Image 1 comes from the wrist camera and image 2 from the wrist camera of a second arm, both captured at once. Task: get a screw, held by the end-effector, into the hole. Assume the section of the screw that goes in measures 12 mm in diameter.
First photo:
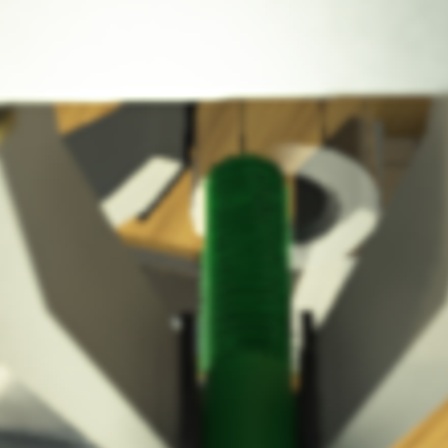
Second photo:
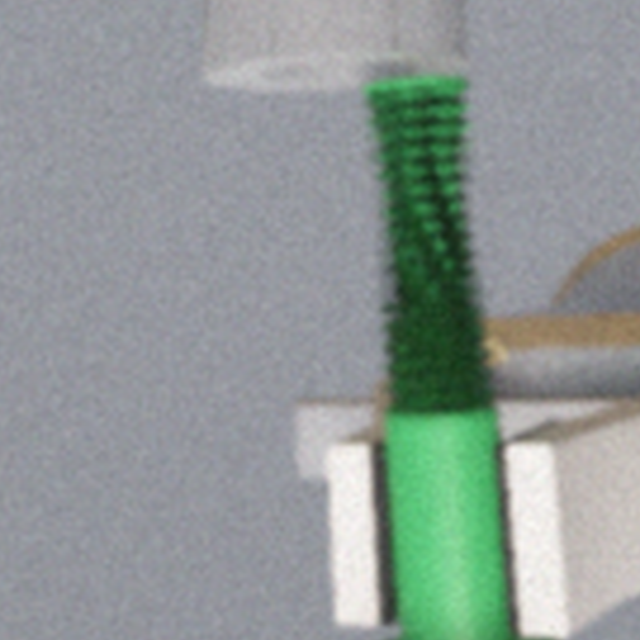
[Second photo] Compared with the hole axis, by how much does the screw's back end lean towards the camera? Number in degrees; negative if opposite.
-1
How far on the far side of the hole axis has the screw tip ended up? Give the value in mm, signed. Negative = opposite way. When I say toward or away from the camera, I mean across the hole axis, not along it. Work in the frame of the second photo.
4.8
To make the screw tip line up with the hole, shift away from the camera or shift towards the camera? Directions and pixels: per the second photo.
Towards
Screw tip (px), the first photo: (245, 181)
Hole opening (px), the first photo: (285, 212)
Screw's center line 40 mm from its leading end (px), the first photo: (249, 424)
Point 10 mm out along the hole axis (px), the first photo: (287, 266)
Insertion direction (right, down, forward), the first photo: [-0.01, -0.87, 0.49]
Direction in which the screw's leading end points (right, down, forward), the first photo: [-0.01, -0.86, 0.51]
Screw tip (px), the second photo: (414, 82)
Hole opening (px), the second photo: (336, 72)
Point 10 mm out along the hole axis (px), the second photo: (342, 170)
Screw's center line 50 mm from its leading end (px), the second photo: (456, 592)
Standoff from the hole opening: 0.8 mm
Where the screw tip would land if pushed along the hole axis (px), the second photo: (414, 74)
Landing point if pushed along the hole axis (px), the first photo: (245, 177)
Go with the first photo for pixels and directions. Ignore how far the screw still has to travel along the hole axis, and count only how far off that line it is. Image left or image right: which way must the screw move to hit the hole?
Image right
